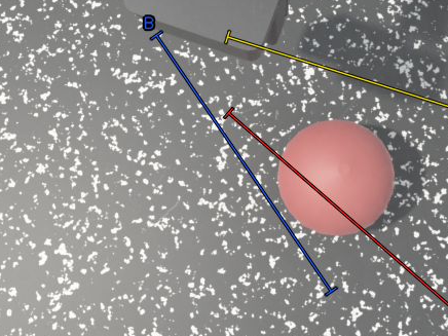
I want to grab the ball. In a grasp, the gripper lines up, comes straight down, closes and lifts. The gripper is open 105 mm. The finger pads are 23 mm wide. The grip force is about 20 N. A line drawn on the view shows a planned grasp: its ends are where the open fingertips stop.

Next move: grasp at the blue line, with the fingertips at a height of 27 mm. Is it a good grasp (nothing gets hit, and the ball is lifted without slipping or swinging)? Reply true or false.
false
